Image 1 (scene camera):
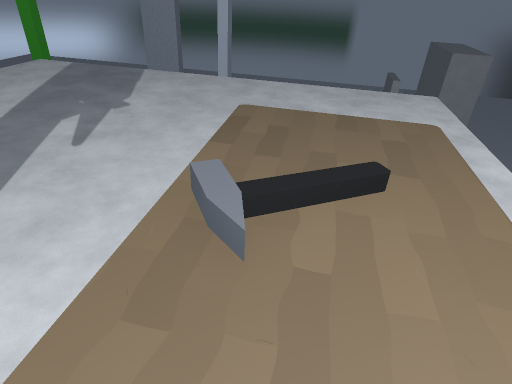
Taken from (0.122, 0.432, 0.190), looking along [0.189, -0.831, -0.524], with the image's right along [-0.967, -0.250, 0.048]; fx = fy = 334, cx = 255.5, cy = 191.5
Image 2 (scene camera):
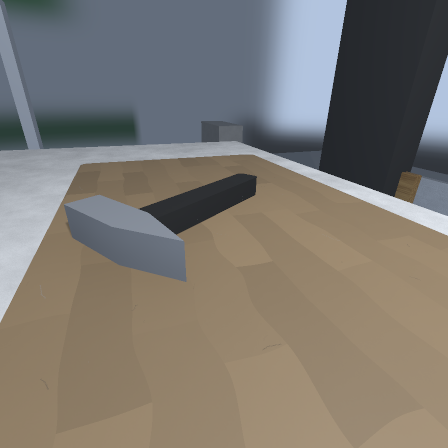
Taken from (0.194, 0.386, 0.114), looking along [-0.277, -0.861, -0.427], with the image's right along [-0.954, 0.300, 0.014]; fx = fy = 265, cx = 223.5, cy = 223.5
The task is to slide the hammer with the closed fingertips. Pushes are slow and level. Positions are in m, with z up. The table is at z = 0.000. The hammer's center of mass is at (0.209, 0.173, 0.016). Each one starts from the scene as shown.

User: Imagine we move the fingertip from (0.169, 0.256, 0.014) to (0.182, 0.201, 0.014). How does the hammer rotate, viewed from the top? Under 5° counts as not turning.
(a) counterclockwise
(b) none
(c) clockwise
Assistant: a

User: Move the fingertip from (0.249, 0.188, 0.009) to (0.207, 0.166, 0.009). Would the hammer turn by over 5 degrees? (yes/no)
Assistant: yes

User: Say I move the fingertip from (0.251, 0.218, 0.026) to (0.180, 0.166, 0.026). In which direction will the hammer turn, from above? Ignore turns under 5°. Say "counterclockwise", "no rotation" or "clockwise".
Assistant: counterclockwise

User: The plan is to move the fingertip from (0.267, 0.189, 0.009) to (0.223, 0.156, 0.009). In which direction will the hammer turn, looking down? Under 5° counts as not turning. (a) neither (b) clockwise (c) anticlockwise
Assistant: b

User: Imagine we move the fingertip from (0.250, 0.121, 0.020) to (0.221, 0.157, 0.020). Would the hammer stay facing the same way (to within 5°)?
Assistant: Yes.

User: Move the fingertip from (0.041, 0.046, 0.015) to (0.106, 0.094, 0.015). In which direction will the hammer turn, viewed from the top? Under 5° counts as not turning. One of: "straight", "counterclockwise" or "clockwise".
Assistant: straight

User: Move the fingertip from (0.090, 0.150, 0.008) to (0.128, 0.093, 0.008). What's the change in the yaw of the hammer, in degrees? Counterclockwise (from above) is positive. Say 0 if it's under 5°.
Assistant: 19

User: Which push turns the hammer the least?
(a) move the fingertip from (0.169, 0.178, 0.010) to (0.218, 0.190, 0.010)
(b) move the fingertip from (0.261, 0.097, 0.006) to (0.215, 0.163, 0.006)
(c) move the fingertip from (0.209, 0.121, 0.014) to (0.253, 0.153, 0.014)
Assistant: (b)

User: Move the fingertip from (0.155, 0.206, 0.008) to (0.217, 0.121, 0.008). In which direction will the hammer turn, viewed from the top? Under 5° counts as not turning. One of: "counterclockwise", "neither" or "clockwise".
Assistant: counterclockwise

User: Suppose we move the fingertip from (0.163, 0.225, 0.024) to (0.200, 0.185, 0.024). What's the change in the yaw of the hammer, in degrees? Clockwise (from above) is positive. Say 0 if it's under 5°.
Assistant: 12

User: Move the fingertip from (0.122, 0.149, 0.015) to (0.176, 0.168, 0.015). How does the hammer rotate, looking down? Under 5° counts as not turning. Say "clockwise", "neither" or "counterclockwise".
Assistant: counterclockwise
